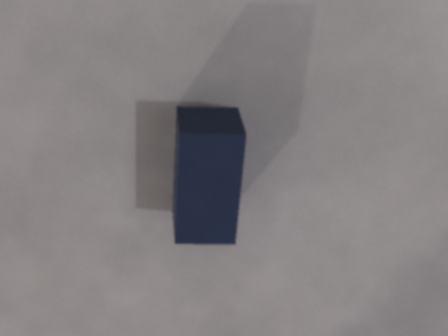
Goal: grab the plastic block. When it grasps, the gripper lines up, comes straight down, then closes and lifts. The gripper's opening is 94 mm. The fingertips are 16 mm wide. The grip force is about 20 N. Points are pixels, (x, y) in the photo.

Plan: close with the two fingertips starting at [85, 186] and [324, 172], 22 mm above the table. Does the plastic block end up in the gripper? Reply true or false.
true
